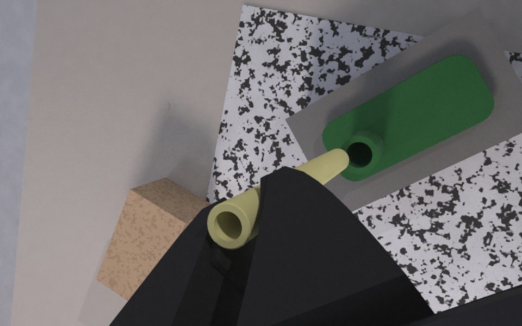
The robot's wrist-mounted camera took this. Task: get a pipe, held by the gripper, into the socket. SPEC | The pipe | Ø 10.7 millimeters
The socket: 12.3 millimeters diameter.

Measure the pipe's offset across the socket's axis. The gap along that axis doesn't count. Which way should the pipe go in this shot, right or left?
It should go right.
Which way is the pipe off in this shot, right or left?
It's off to the left.
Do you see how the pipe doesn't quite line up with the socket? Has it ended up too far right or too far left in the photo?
It's ended up too far left.
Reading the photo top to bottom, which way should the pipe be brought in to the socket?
Toward the top
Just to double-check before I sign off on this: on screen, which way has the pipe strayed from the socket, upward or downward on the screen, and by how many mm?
Downward, 2.5 mm
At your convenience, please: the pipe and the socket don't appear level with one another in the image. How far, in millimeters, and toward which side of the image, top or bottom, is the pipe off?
Toward the bottom, 2.5 mm
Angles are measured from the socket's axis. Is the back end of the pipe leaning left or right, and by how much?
Left, 2.7°
